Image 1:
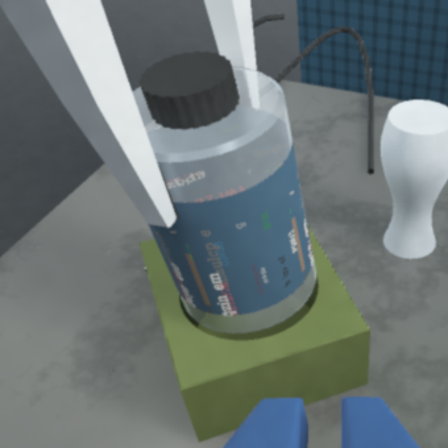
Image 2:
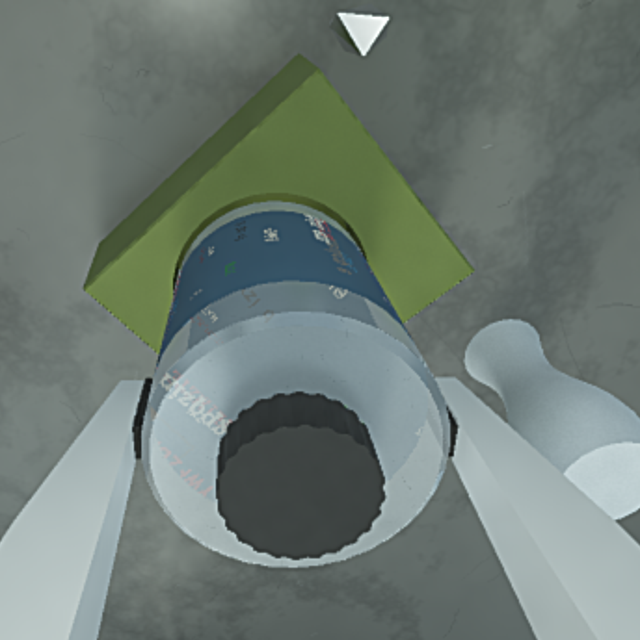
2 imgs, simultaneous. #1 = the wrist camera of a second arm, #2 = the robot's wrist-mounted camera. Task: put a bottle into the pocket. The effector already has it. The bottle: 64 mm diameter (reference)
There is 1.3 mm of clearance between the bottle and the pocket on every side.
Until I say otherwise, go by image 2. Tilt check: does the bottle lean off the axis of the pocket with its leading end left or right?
Right
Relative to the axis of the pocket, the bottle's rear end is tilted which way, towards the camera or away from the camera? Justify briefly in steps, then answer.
If it were straight, the bottle would be seen about 26° from end-on
It's seen about 22° from end-on
Its rear end leans 26 - 22 = 4° towards the camera, so its leading end points away from the camera
Final answer: Towards
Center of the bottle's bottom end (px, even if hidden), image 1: (250, 283)
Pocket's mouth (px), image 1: (249, 287)
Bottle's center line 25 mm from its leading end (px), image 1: (238, 244)
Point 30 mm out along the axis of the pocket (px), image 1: (241, 239)
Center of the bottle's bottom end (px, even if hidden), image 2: (272, 294)
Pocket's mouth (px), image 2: (271, 289)
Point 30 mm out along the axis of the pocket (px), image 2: (281, 331)
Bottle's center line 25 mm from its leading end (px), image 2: (276, 325)
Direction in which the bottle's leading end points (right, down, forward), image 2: [0.01, -0.44, 0.90]
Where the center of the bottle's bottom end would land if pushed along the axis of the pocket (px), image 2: (271, 291)
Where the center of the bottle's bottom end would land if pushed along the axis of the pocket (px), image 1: (251, 288)
